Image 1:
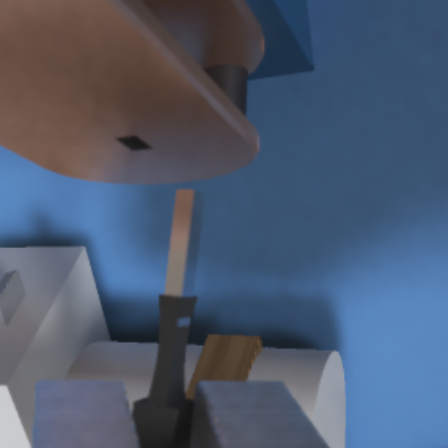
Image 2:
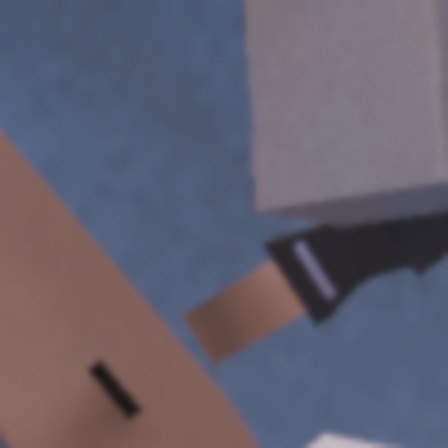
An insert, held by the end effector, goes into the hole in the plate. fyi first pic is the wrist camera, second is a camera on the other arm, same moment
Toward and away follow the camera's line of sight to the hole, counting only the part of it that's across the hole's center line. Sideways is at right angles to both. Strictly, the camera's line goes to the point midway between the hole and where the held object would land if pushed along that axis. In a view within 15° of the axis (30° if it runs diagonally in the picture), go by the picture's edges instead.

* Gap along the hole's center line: 5.1 mm
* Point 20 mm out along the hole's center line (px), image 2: (294, 241)
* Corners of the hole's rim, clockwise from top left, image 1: (115, 138), (134, 136), (151, 148), (133, 150)
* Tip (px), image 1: (191, 191)
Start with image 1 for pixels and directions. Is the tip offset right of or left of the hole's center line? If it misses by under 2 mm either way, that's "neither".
Right
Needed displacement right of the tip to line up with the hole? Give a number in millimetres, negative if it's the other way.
-5.9
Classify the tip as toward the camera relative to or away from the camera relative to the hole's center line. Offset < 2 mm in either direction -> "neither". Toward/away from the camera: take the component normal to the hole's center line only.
neither
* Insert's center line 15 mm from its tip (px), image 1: (173, 342)
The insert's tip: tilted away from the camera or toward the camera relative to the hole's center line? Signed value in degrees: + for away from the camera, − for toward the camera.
-9
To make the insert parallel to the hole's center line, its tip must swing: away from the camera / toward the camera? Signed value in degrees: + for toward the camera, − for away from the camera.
-9
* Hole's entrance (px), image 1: (134, 143)
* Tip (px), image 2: (203, 336)
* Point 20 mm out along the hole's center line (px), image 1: (126, 341)
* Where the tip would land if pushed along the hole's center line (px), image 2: (159, 372)
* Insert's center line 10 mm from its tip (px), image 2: (294, 282)
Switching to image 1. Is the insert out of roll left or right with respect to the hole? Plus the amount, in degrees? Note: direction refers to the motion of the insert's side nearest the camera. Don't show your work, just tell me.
4° right
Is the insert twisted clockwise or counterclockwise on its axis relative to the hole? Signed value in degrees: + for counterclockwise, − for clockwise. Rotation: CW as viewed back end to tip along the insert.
-4
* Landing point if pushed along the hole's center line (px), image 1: (193, 140)
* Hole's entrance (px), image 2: (114, 390)
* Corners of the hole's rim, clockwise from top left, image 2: (88, 370), (100, 360), (141, 409), (129, 419)
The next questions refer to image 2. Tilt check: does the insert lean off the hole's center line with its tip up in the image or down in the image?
Up
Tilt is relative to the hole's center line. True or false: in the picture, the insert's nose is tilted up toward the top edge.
True
